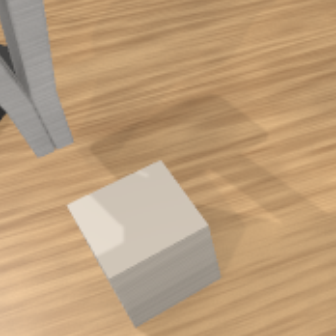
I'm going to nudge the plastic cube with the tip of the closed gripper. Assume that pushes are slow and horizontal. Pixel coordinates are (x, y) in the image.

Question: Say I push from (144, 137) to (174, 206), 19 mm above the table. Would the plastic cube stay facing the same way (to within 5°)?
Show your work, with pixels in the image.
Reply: In the image, it goes mostly down.
The center of mass is at (148, 243).
The push's line passes right of the center of mass.
Pushing down, right of the center of mass, turns it clockwise.
Answer: No.
